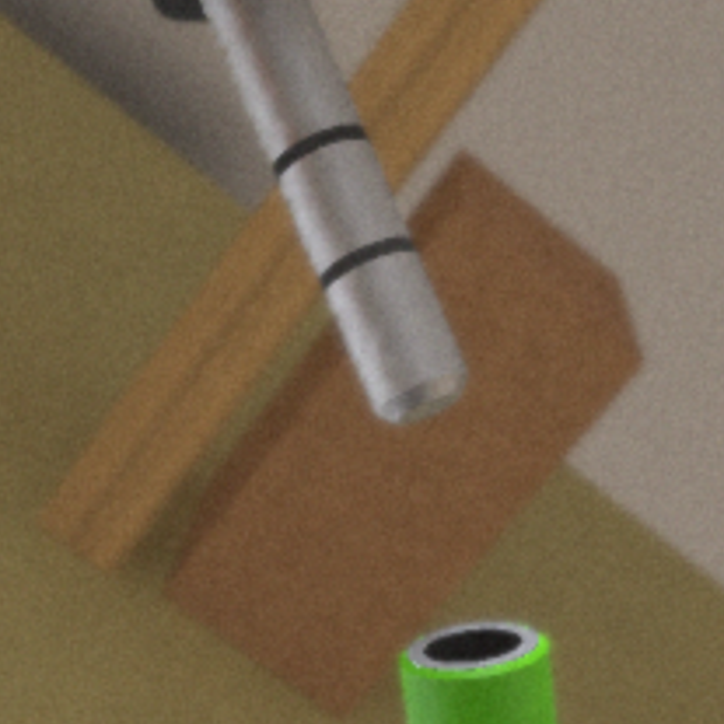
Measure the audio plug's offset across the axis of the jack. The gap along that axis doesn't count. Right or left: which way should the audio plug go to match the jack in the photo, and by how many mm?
Right, 0.9 mm
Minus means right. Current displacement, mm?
0.9 mm
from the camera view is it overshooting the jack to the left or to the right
to the left
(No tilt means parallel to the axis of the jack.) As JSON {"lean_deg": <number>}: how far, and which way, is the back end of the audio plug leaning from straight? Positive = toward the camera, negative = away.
{"lean_deg": -24}
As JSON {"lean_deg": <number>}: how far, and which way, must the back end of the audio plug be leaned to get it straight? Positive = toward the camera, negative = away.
{"lean_deg": 24}
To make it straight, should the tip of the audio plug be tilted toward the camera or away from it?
The tip should be tilted 24° away from the camera.
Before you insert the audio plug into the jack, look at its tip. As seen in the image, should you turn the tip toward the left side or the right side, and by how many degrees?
The left side, 16 degrees
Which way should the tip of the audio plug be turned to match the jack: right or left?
Left
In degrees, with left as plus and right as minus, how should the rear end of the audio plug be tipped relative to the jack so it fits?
-16°
